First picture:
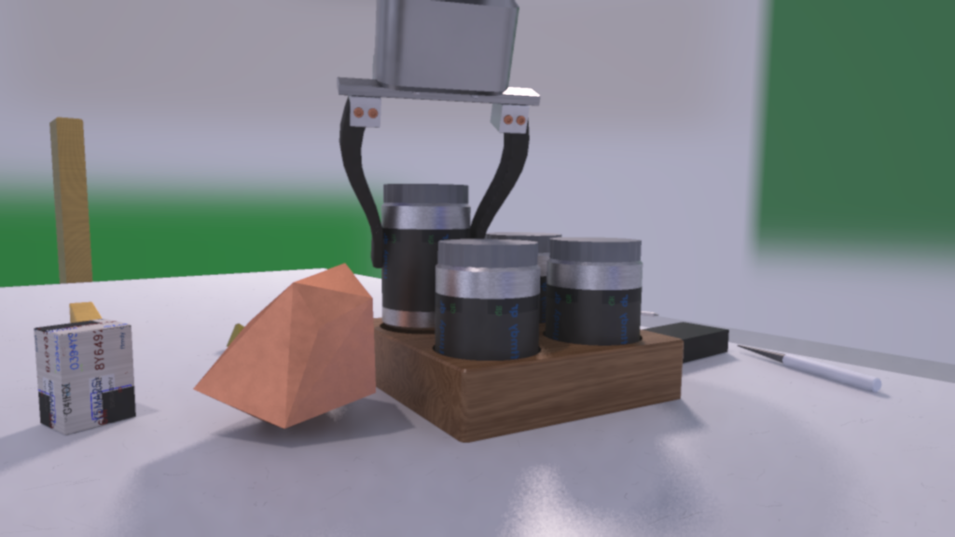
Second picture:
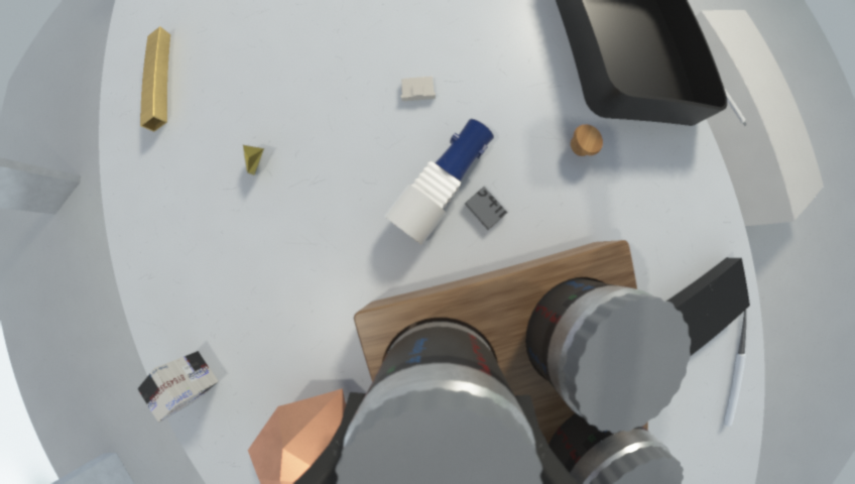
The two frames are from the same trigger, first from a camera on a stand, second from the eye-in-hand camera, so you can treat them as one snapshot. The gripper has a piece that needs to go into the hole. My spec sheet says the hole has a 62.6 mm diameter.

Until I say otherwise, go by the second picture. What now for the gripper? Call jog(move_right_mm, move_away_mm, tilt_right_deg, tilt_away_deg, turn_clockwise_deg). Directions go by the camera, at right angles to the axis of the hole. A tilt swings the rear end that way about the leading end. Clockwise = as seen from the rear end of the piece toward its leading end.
jog(0.0, -0.1, 0, 0, 0)

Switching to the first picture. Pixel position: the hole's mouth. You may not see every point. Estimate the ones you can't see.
(426, 325)

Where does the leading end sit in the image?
(426, 322)

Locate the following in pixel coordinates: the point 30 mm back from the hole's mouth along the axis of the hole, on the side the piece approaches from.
(426, 281)

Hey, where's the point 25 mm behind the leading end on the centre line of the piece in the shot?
(426, 285)

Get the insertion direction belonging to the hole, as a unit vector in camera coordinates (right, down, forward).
[-0.01, 0.99, 0.12]

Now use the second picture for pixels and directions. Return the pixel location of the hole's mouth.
(439, 373)

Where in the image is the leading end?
(439, 375)

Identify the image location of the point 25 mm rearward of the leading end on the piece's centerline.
(439, 395)

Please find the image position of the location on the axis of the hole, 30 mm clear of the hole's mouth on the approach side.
(439, 397)

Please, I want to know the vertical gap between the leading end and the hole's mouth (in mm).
1.9

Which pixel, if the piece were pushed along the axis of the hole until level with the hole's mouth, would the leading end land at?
(439, 373)

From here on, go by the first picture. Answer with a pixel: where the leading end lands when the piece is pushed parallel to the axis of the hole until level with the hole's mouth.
(426, 325)
